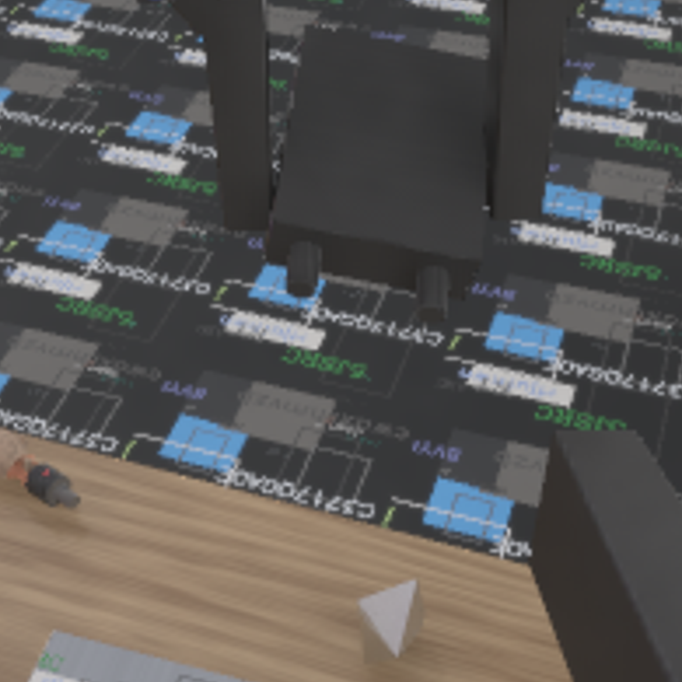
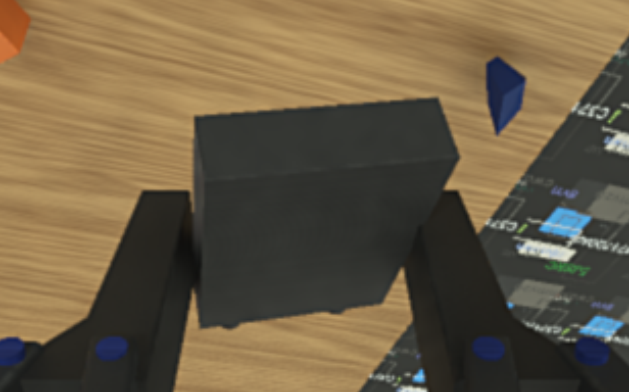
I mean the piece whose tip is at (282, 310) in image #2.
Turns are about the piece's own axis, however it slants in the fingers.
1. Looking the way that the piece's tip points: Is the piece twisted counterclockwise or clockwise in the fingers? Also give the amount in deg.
Counterclockwise, 11°
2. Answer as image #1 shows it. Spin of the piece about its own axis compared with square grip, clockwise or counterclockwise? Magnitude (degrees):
Clockwise, 11°
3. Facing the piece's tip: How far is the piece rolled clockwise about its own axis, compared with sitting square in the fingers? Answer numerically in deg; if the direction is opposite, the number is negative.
11
